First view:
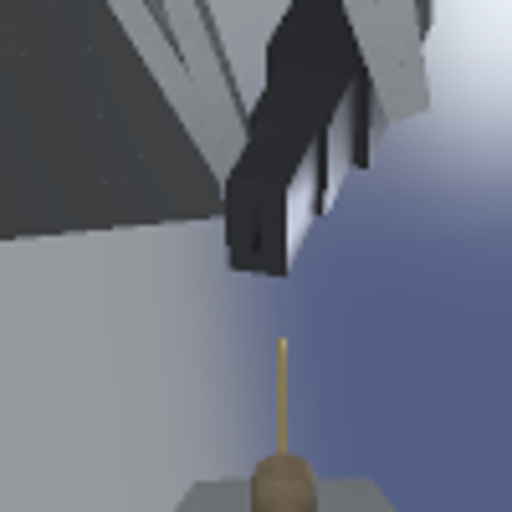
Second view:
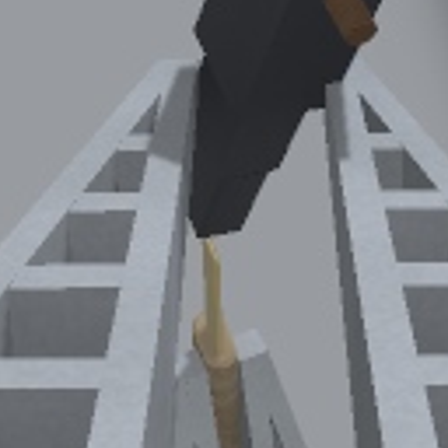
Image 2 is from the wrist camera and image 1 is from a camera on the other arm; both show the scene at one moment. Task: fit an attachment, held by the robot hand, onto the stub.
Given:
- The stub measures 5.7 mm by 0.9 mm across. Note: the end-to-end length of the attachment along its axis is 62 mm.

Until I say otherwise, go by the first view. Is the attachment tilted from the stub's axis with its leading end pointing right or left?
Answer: Left
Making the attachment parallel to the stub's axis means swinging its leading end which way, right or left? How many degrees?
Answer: Right, 15.5°
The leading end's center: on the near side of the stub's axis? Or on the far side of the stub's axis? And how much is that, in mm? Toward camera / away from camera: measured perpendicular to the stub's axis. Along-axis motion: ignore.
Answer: Near side, 5.4 mm
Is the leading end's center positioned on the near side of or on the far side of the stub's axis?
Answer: Near side
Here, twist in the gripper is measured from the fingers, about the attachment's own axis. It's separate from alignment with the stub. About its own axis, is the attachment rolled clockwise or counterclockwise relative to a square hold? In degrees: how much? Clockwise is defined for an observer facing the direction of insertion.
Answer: Counterclockwise, 23.3°
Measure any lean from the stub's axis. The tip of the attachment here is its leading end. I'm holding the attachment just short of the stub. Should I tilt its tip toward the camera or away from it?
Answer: Toward the camera.
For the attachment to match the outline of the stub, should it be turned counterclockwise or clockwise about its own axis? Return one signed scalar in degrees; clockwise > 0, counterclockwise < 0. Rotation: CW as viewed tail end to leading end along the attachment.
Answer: 2.2
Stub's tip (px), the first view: x=281, y=362
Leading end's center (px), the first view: x=255, y=229
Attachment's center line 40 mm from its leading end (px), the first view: x=348, y=48
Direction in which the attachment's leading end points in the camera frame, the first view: [-0.25, 0.54, -0.80]
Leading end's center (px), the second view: x=203, y=200
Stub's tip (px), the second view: x=210, y=244
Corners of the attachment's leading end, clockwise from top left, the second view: x=166, y=169, x=210, y=161, x=242, y=231, x=197, y=240
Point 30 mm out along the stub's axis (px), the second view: x=203, y=97
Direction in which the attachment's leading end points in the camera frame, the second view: [-0.29, 0.73, 0.61]
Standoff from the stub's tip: 17.2 mm
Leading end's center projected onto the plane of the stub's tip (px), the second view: x=207, y=280
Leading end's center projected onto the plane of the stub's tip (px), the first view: x=255, y=312
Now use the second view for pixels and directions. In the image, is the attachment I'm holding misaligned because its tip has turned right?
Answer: No
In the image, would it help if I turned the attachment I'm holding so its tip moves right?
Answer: Yes
